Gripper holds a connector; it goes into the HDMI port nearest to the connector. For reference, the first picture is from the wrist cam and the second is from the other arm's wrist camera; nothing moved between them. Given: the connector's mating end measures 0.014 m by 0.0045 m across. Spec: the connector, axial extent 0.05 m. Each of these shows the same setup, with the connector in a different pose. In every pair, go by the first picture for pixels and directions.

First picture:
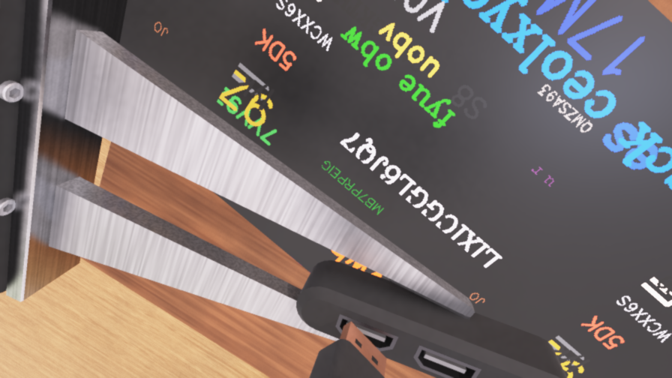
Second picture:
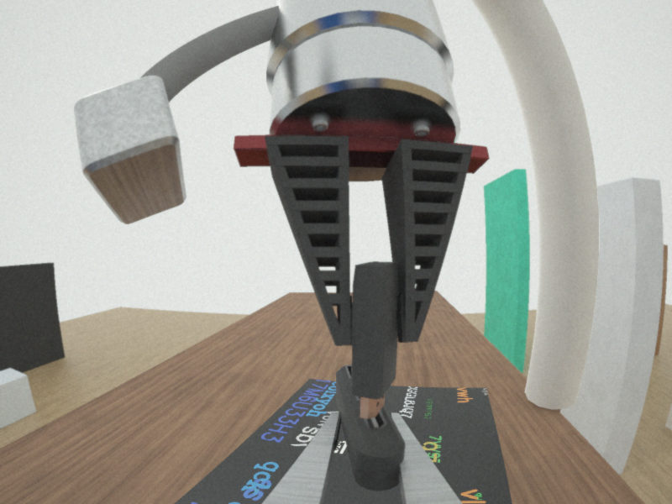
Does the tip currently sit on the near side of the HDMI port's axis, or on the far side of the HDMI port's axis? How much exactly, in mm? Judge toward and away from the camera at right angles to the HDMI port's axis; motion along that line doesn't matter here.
0.2 mm to the near side
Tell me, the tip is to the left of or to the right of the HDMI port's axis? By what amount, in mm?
0.2 mm left
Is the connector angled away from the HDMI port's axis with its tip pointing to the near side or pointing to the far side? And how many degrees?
0 degrees
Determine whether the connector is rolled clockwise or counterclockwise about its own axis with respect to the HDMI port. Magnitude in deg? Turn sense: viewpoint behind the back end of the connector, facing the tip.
30 degrees clockwise
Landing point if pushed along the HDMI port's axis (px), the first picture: (364, 334)
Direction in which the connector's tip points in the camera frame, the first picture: [0.24, -0.33, 0.91]
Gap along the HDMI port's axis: 3.1 mm

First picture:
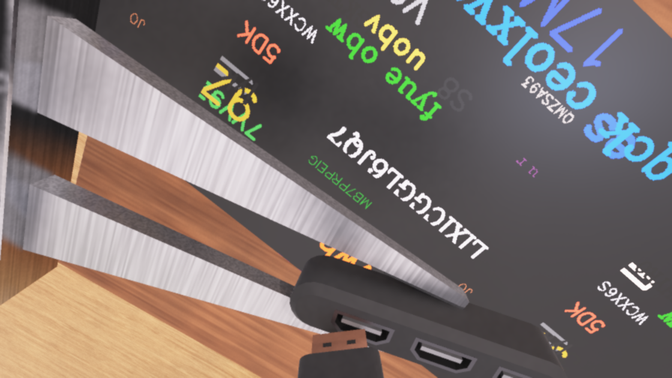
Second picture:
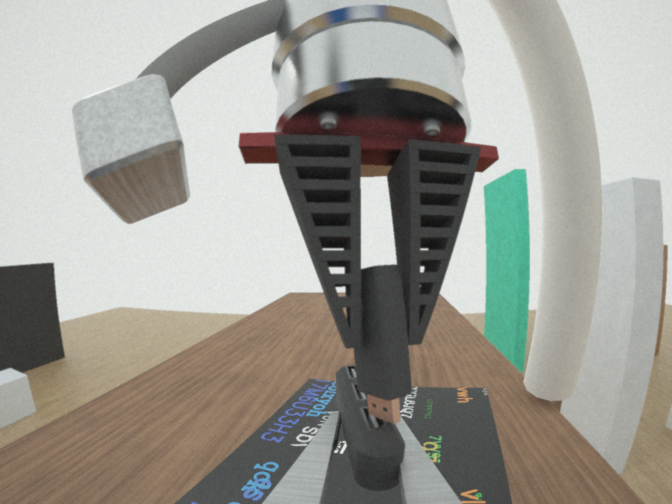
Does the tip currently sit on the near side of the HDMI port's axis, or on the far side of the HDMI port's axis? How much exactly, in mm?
2.4 mm to the far side
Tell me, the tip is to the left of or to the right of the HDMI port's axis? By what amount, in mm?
5.2 mm left
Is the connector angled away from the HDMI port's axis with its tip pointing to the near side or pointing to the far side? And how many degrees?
3 degrees to the far side
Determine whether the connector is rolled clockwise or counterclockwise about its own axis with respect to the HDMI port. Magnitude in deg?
23 degrees counterclockwise
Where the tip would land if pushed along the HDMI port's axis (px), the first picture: (341, 331)
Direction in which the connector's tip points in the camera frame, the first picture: [-0.02, -0.32, 0.95]
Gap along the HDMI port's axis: 2.2 mm

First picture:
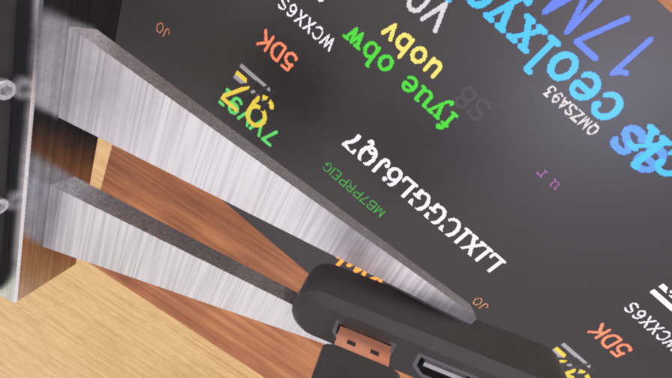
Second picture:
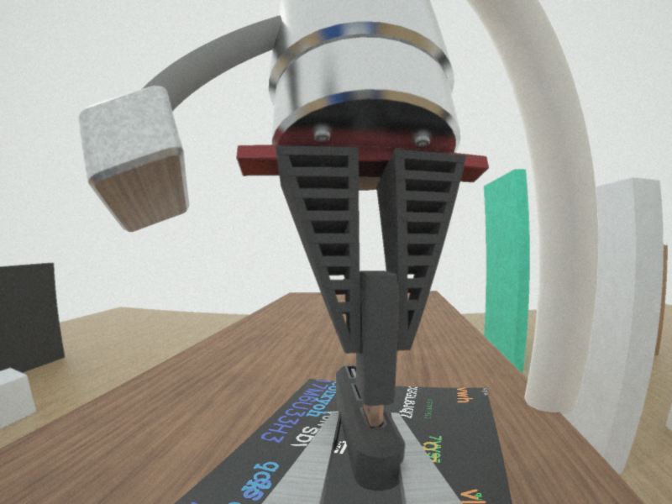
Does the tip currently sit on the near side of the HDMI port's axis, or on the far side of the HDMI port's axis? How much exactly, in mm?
0.1 mm to the near side
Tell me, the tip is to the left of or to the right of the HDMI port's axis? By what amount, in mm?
0.2 mm right
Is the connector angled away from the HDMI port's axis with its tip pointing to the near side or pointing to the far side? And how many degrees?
0 degrees
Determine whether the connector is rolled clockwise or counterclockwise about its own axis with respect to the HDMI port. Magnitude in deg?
0 degrees
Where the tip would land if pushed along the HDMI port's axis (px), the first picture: (363, 340)
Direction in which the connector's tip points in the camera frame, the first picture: [0.23, -0.33, 0.91]
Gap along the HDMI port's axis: 0.2 mm

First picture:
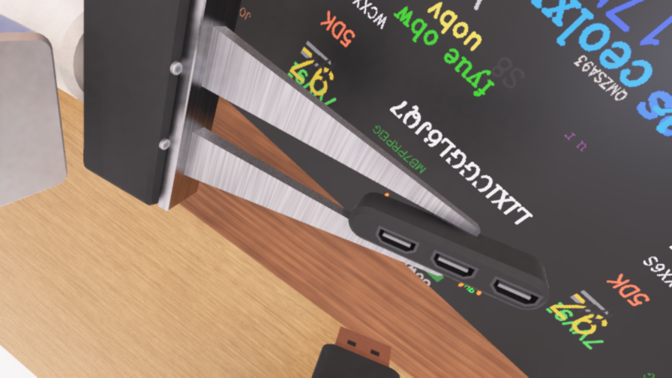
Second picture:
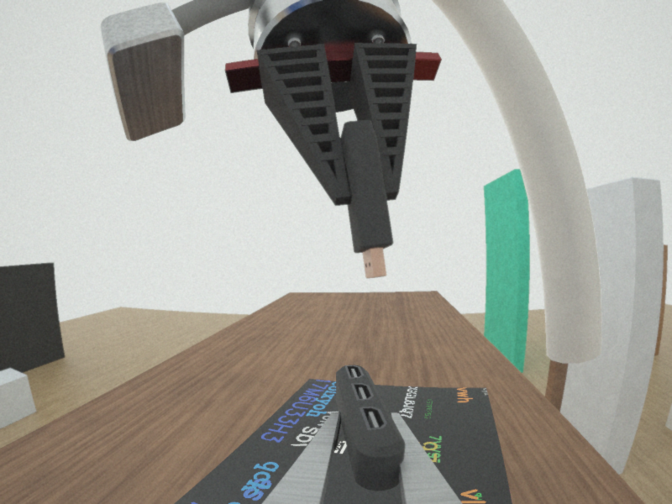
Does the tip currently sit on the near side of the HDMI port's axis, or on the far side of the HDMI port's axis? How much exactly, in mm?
0.3 mm to the far side
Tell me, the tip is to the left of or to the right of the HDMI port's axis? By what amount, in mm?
2.5 mm right
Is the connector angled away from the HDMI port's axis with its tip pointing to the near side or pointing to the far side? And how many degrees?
7 degrees to the far side
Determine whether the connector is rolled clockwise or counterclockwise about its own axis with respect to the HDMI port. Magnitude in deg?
0 degrees
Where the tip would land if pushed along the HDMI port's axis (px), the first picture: (401, 244)
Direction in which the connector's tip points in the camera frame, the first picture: [0.24, -0.33, 0.91]
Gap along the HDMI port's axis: 48.4 mm

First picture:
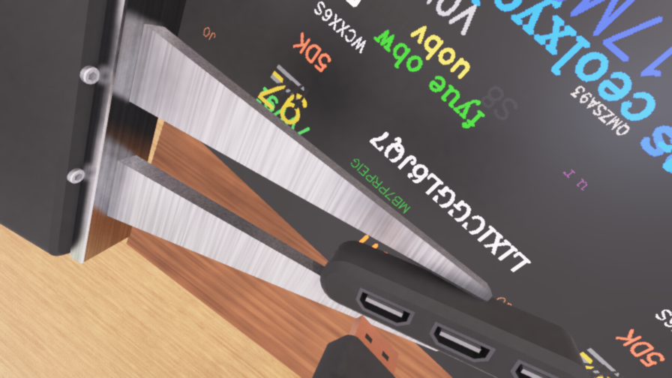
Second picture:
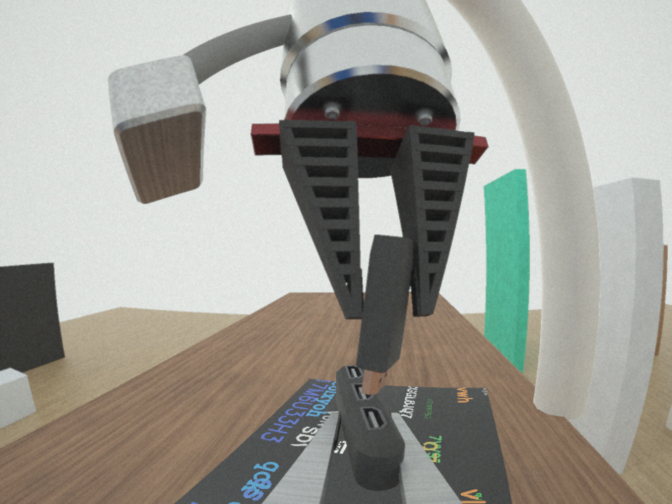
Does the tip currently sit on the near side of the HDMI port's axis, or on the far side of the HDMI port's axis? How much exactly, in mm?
0.0 mm
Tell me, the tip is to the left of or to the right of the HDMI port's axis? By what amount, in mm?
0.0 mm
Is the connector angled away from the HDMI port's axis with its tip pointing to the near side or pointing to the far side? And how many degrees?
6 degrees to the near side
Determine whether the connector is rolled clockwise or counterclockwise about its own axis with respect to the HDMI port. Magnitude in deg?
31 degrees clockwise
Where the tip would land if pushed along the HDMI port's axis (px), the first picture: (383, 308)
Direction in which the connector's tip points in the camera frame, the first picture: [0.34, -0.40, 0.85]
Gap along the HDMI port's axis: 11.5 mm
